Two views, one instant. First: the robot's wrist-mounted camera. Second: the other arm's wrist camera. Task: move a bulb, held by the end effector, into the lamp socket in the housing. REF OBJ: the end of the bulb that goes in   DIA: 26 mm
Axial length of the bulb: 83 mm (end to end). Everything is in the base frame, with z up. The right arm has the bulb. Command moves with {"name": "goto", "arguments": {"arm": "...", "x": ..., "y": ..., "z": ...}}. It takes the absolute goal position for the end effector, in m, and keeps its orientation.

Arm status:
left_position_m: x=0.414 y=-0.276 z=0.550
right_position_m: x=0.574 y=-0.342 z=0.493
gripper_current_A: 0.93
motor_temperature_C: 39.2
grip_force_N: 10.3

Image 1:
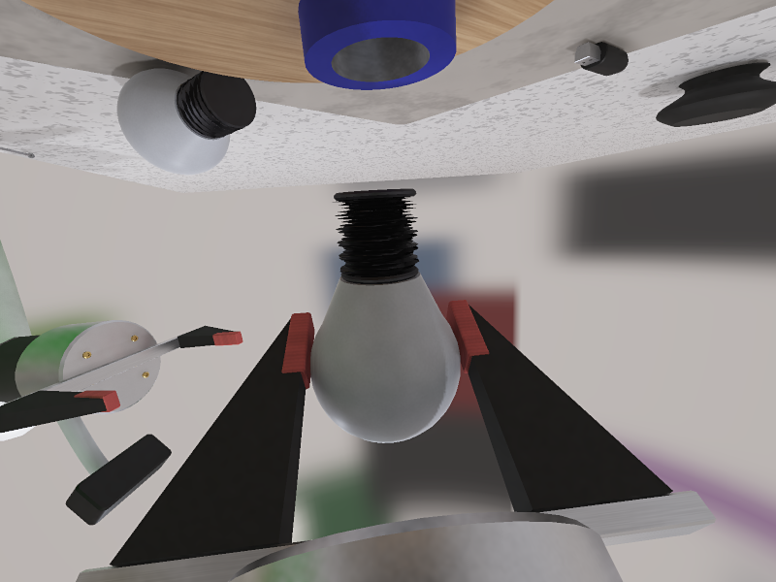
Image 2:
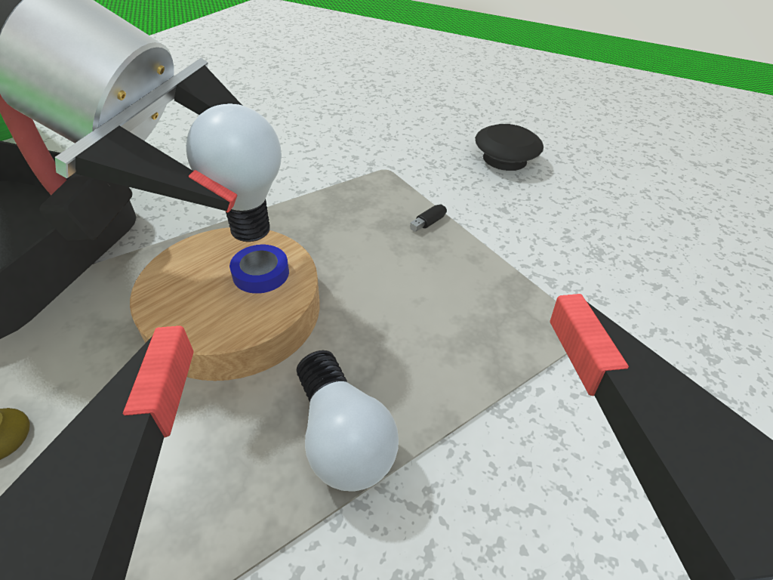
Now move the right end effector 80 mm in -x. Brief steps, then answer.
Now at x=0.574 y=-0.342 z=0.493
Move by x=-0.080 y=0.000 z=0.000
x: 0.574 - 0.080 = 0.494
y: -0.342 + 0.000 = -0.342
z: 0.493 + 0.000 = 0.493
=> {"name": "goto", "arguments": {"arm": "right", "x": 0.494, "y": -0.342, "z": 0.493}}

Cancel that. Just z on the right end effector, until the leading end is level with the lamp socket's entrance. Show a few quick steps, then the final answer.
Now at x=0.574 y=-0.342 z=0.493
Move by x=0.000 y=0.000 z=-0.033
x: 0.574 + 0.000 = 0.574
y: -0.342 + 0.000 = -0.342
z: 0.493 - 0.033 = 0.460
=> {"name": "goto", "arguments": {"arm": "right", "x": 0.574, "y": -0.342, "z": 0.460}}
